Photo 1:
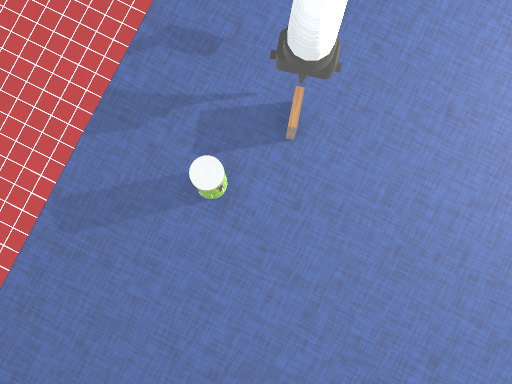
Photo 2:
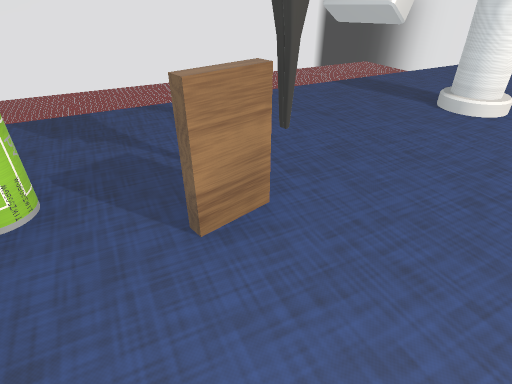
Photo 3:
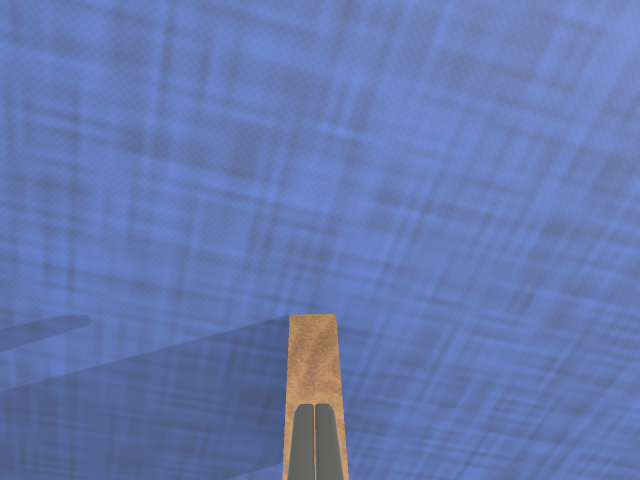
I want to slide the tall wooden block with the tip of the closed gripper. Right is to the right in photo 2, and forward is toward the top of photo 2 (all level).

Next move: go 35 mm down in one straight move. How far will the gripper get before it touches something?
All the way
